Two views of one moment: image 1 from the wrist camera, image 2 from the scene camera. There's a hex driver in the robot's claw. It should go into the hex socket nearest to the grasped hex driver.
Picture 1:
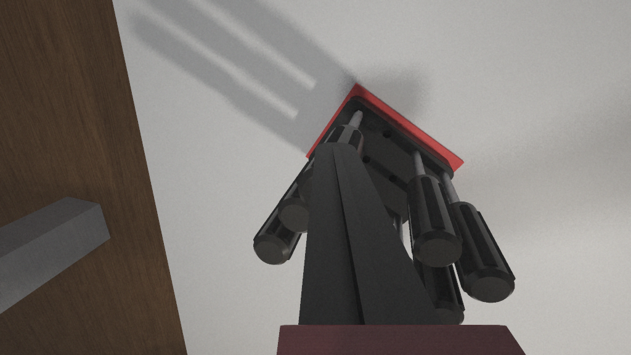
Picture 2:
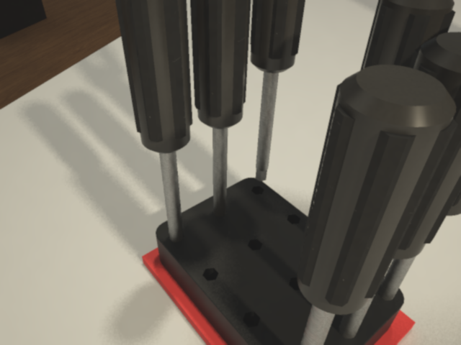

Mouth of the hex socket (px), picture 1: (358,113)
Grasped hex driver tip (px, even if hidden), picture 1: (358,114)
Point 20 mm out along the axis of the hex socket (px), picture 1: (356,117)
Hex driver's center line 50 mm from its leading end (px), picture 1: (352,128)
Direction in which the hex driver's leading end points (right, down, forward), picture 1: [0.24, -0.42, 0.88]
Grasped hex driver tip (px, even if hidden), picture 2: (260,177)
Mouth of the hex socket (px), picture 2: (257,190)
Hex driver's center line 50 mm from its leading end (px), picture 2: (266,118)
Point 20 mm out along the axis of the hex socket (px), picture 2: (259,169)
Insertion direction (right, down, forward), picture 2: [-0.02, 0.76, 0.65]
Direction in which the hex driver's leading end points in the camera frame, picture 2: [-0.02, 0.76, 0.65]
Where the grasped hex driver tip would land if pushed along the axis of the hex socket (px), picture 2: (259,189)
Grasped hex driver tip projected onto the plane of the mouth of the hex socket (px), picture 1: (359,112)
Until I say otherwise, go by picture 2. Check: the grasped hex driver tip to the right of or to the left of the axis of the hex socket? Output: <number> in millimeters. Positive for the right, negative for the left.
+1
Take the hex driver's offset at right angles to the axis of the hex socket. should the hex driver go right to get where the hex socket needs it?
no
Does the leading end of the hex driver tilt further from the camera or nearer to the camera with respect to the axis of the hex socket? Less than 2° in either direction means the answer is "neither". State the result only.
neither
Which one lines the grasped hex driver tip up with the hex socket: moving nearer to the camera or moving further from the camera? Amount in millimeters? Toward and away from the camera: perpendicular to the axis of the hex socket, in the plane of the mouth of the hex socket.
Nearer, 1 mm
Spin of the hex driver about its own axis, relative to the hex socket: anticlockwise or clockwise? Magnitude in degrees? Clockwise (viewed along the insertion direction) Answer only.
Anticlockwise, 12.0°
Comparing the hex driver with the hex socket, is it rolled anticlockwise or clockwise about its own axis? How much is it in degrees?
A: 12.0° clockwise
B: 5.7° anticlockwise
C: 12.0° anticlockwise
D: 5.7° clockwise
C
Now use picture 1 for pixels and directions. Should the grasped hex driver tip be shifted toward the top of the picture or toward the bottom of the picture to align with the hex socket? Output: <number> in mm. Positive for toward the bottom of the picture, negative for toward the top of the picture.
+1
